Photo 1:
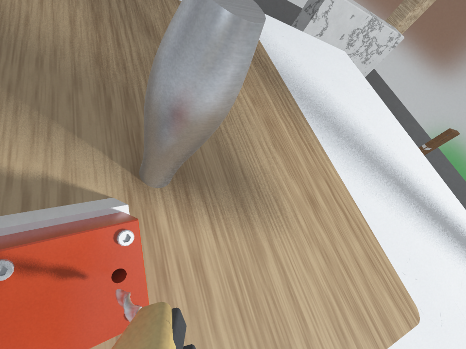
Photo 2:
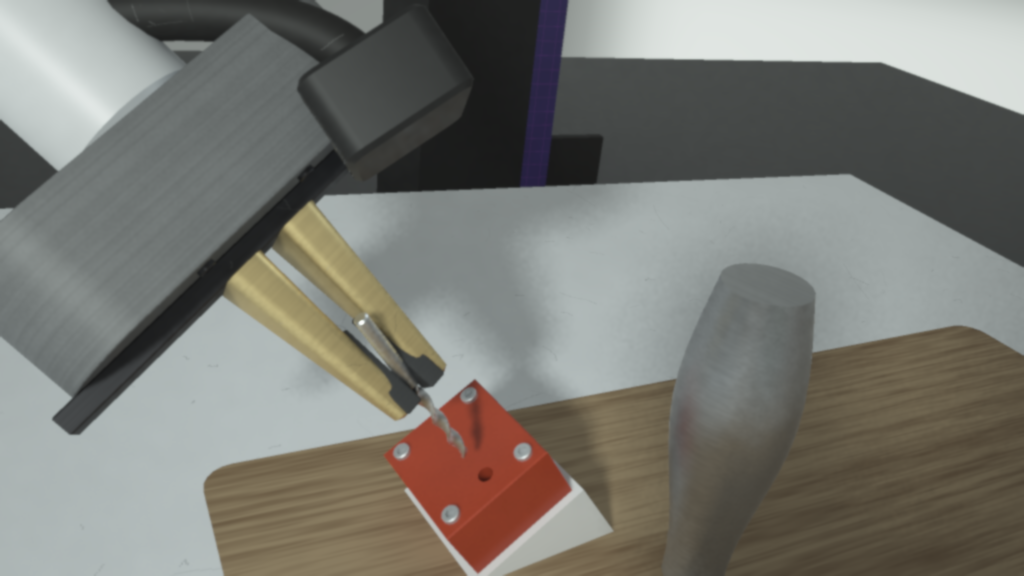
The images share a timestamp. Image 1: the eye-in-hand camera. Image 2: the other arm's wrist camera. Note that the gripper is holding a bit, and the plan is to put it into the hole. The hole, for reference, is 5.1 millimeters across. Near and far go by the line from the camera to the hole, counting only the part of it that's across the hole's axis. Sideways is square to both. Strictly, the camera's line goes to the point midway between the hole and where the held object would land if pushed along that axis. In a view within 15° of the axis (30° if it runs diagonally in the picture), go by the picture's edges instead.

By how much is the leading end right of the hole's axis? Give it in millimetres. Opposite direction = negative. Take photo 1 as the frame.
-2.0
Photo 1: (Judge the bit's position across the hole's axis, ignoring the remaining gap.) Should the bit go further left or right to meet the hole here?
right
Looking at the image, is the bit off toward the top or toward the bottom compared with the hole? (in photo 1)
It's off toward the bottom of the image.
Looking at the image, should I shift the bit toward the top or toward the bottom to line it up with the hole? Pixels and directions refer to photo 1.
Shift it toward the top of the image.
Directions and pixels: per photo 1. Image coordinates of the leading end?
[121, 292]
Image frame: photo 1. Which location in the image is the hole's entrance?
[119, 275]
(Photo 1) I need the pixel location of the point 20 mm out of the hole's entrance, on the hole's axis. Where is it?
[135, 297]
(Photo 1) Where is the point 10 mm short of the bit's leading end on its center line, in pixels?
[129, 306]
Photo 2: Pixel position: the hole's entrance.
[485, 474]
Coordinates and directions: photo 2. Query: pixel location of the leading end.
[464, 452]
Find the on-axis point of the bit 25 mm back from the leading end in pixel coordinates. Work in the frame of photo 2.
[427, 405]
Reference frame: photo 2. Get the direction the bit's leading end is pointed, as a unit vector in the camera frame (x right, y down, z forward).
[0.38, 0.66, 0.65]
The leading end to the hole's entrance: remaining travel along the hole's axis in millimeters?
11.6 mm
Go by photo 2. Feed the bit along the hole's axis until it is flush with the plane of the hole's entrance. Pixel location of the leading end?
[479, 472]
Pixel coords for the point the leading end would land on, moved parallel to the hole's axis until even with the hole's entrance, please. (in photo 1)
[113, 280]
